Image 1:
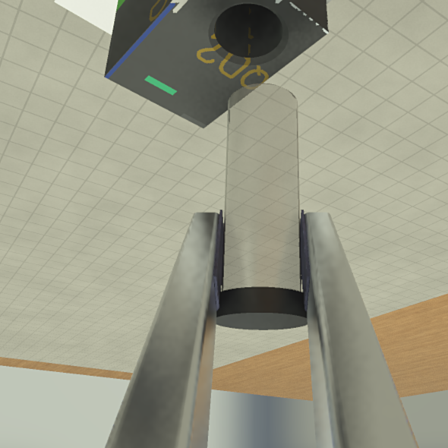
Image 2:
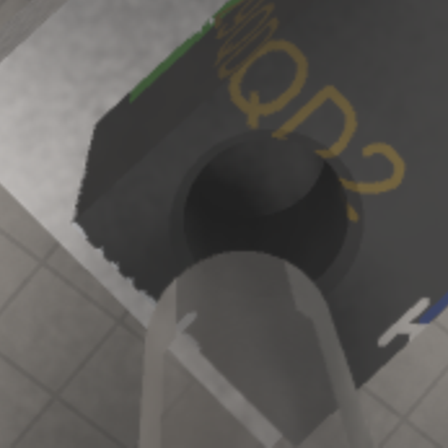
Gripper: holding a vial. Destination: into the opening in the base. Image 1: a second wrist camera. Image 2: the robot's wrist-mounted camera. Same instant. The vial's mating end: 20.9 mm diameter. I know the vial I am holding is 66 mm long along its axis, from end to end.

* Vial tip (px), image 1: [262, 102]
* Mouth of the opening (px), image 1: [248, 36]
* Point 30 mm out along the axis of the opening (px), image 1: [247, 108]
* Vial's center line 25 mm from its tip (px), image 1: [262, 177]
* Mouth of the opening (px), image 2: [267, 223]
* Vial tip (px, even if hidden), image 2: [240, 342]
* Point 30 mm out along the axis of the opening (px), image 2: [284, 337]
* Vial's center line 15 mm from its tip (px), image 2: [248, 405]
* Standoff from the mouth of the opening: 28.9 mm
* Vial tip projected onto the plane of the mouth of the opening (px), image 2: [231, 232]
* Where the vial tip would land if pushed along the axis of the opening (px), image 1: [263, 32]
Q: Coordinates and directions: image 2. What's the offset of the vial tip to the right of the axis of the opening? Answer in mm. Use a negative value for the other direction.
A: -4.9
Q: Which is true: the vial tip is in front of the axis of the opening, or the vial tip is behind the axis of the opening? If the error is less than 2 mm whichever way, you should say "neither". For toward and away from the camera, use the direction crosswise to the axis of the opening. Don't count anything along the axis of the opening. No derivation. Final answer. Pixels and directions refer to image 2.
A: neither
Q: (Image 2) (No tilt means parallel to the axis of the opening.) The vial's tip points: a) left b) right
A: a
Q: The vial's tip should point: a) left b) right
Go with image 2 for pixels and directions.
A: b
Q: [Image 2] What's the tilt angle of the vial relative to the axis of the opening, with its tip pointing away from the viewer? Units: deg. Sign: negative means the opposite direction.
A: 6
